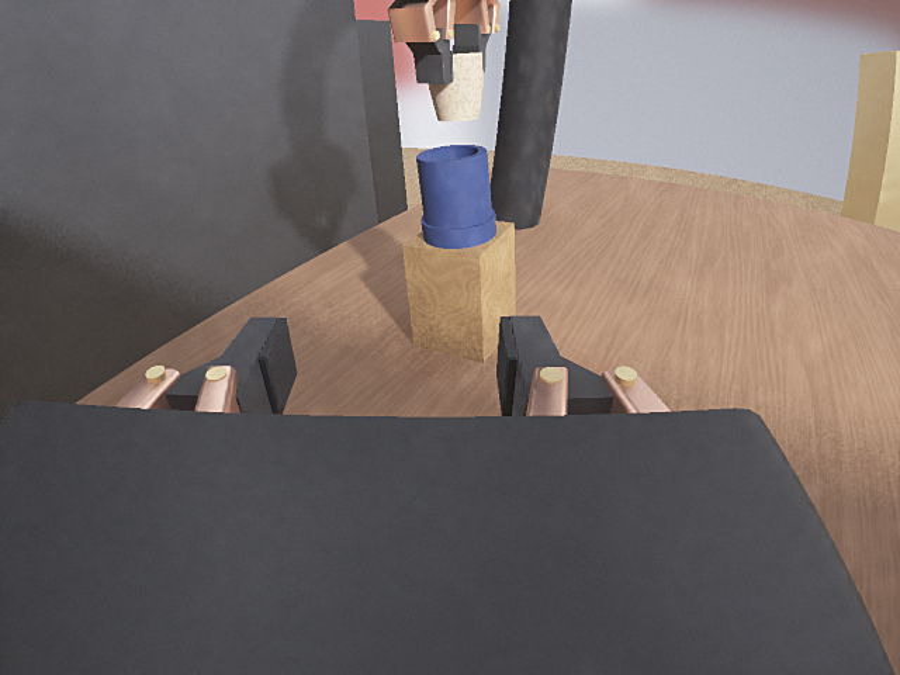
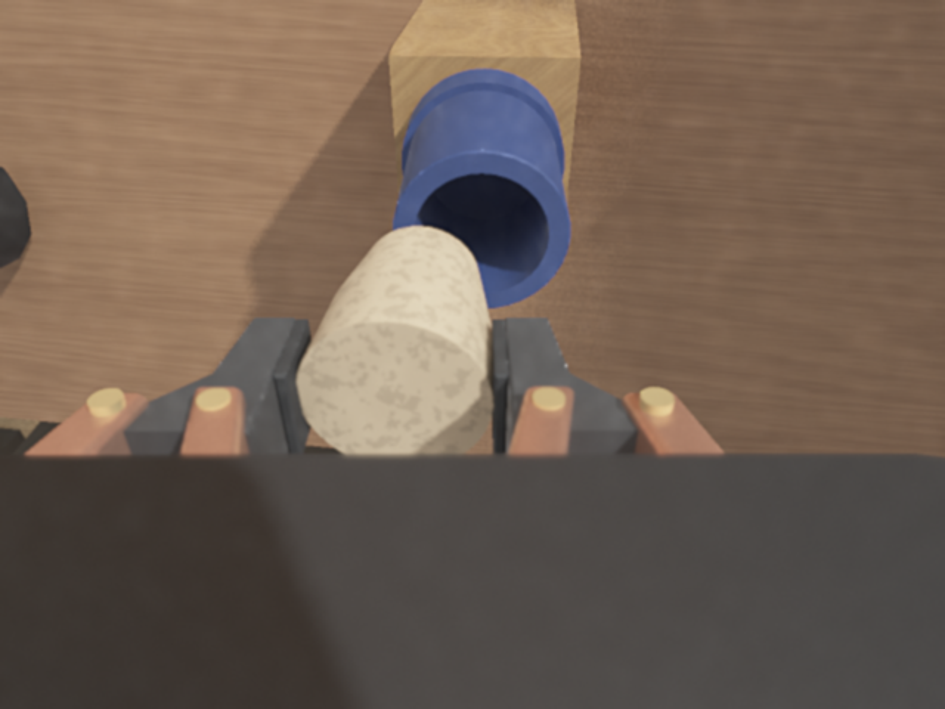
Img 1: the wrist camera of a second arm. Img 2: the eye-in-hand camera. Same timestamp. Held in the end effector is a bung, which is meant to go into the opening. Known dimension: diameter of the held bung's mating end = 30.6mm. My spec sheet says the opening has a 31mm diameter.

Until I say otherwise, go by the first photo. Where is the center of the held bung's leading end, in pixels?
[458, 118]
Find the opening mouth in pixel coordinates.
[451, 152]
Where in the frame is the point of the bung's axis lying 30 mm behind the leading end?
[454, 68]
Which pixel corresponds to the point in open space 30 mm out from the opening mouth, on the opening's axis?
[446, 101]
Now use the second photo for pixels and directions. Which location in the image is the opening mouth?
[481, 237]
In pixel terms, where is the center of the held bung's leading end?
[421, 278]
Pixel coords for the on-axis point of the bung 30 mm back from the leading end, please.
[401, 370]
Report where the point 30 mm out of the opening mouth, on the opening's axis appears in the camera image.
[479, 313]
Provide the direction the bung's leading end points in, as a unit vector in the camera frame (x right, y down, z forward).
[0.06, -0.62, 0.78]
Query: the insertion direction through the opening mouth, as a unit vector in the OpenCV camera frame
[0.02, -0.63, 0.78]
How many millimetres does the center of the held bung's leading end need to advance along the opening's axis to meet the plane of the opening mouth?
17.8 mm
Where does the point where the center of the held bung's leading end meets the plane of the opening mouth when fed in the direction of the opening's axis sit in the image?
[427, 236]
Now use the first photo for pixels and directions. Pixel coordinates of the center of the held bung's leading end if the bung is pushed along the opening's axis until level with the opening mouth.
[461, 147]
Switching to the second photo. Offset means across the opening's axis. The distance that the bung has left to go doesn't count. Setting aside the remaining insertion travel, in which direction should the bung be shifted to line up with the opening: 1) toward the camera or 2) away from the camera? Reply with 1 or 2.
1
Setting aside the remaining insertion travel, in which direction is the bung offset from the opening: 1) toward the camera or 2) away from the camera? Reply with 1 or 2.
2
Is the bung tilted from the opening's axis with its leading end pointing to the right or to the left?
right
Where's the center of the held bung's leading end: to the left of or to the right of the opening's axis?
left
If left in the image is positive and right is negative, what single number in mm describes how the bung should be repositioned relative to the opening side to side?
-12.2 mm
